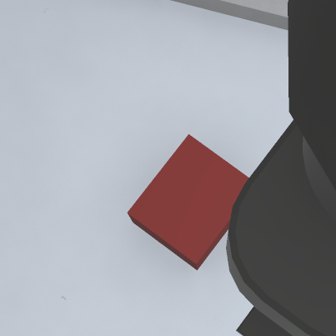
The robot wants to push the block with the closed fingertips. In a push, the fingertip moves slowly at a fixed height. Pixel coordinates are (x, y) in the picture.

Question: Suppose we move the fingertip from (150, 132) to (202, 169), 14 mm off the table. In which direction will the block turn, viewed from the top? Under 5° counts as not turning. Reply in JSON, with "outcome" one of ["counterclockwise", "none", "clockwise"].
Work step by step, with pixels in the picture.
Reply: In the picture, it goes mostly right.
The center of mass is at (193, 203).
The push's line passes above the center of mass.
Pushing right, above the center of mass, turns it clockwise.
Answer: {"outcome": "clockwise"}
